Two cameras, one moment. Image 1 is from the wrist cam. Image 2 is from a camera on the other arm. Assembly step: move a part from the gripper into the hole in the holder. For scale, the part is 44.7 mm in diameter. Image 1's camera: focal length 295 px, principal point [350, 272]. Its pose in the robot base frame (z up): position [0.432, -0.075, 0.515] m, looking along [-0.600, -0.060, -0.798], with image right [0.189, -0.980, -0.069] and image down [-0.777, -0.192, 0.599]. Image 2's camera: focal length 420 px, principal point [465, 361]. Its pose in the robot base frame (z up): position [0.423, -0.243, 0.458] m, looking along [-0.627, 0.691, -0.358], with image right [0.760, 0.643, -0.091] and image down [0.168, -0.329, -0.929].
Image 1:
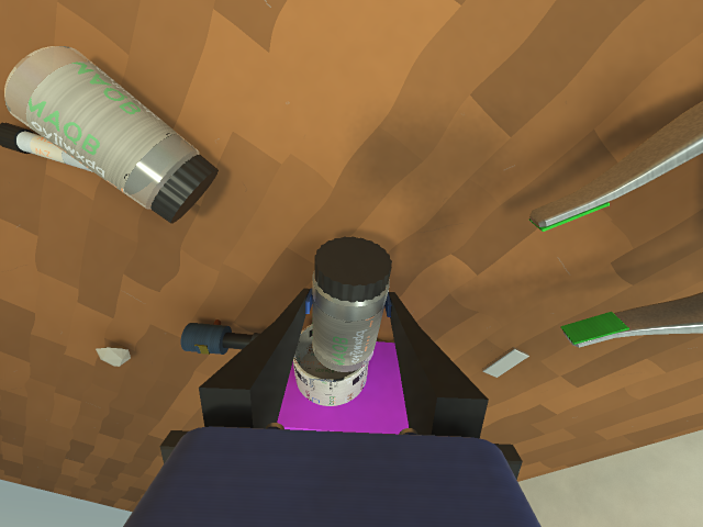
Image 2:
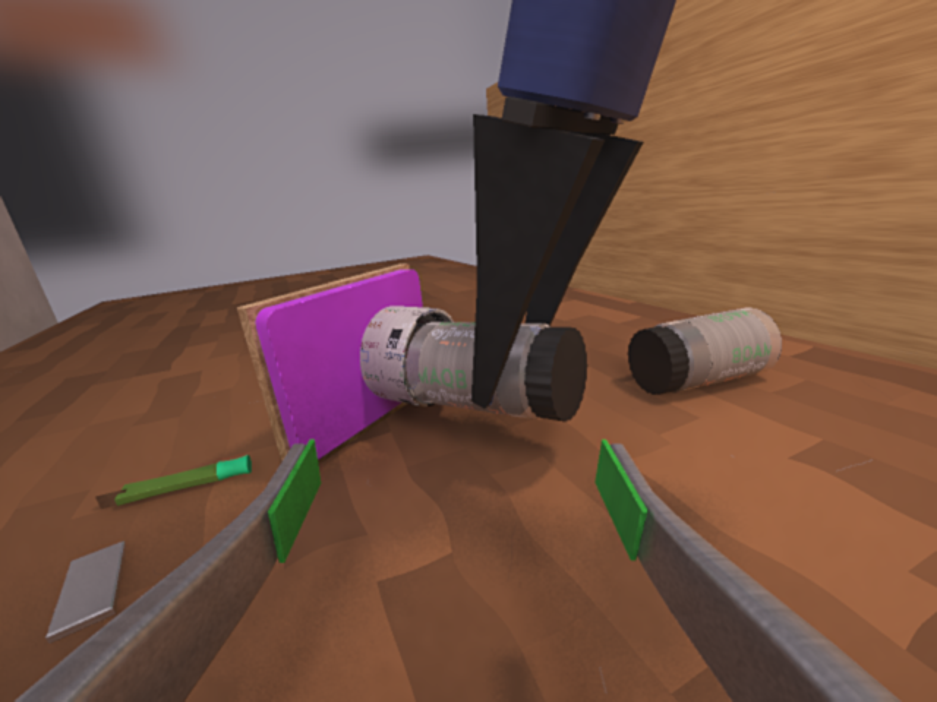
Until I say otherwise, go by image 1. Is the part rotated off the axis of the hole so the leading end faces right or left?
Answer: Left
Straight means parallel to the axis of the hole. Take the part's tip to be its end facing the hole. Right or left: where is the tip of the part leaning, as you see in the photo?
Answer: left
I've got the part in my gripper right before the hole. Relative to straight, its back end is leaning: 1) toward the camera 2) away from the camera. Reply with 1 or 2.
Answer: 1
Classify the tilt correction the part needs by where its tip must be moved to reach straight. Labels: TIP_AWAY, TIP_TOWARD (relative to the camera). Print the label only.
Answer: TIP_TOWARD
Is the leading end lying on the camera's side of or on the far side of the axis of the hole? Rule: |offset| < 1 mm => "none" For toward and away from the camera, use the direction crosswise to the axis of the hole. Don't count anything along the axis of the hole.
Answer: Camera's side
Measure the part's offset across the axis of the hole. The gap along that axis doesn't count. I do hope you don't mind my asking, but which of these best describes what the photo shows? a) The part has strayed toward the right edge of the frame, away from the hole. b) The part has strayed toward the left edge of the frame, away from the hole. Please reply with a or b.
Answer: a
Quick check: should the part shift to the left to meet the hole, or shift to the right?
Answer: It should shift to the left.
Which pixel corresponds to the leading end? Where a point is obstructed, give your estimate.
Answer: [343, 345]
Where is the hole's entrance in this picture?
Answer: [331, 347]
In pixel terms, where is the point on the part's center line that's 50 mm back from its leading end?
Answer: [348, 298]
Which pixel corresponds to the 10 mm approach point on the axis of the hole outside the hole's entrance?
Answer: [331, 338]
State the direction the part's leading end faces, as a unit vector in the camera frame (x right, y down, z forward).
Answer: [-0.09, 0.75, 0.66]
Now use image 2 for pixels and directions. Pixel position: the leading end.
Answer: [431, 362]
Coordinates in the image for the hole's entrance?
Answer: [434, 358]
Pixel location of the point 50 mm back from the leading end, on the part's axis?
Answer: [509, 369]
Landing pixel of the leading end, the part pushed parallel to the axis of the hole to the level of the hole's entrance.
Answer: [424, 361]
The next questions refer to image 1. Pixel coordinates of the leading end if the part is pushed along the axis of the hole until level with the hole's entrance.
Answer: [343, 349]
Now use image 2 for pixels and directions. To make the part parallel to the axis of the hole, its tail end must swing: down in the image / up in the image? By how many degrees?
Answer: Down, 2 degrees
